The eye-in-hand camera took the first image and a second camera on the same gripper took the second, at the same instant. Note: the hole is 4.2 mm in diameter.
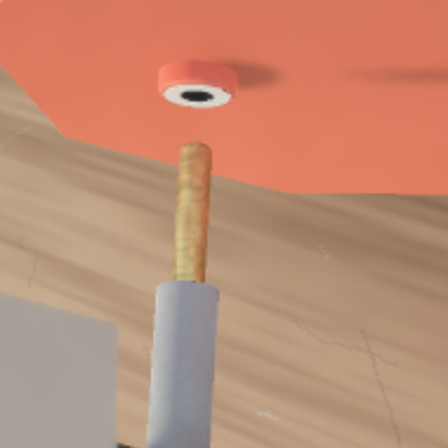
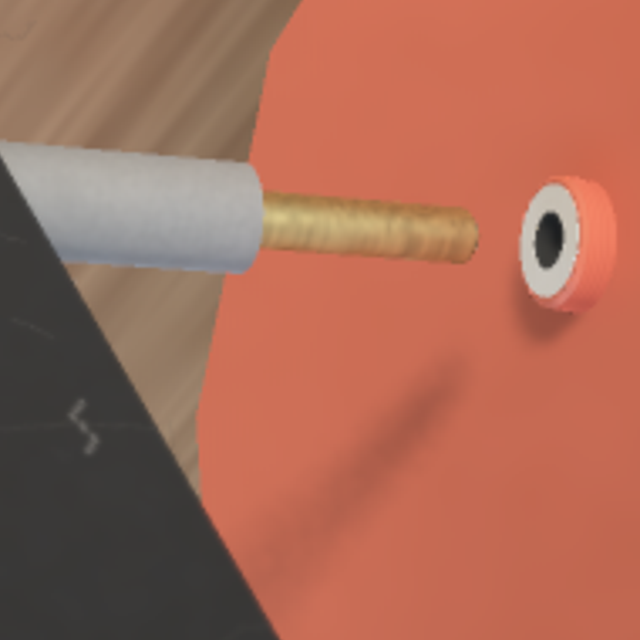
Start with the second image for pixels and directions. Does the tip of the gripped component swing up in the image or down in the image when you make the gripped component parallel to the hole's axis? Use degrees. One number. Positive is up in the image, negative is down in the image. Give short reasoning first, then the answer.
Tip at (469,236)
30 mm back along its center line: (79,205)
If it were straight, that would be at (79,163)
The difference has a component of 40.3 px down in the image
At about 14.87 px/mm, that's 40.3 / 14.87 = 2.7 mm
Its back end leans asin(2.7 / 30) = 5° that way, so its tip points up in the image
=> -5
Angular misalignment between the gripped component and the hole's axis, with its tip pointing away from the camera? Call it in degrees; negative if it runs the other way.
3
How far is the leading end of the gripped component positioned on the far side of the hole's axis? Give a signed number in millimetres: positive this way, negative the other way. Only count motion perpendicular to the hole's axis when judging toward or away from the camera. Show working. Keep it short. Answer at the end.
The second image: tip at (469,236), hole at (549,240)
The first image: tip at (196,146), hole at (197,95)
Let g be the gap along the axis, d the offset away from the second image's camera, and s the offset downward in the second image
s ≈ 0.8 mm
In the second image it looks 5.6 mm out along the axis: 0.87 g + 0.49 d = 5.6
In the first image it looks 0.3 mm across the axis (right is positive): 0.9 d + 0.44 s = 0.3
Solving: g = 6.5 mm, d = -0.1 mm
=> -0.1
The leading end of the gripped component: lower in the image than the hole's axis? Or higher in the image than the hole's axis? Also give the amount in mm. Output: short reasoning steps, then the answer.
Tip at (469,236), hole at (549,240)
Gap along the axis ≈ 6.4 mm
Pushed straight in, it lands at (548,251)
Its miss has a component of 10.9 px down in the image
Scale that way ≈ 13.91 px/mm
Offset = 10.9 / 13.91 = 0.8 mm
=> 0.8 mm lower
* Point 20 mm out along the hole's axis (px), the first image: (187,258)
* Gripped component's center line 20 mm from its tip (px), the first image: (186,306)
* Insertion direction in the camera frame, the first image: [0.06, -1.00, -0.01]
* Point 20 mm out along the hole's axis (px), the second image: (298,193)
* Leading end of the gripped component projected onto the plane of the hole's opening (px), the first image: (199,94)
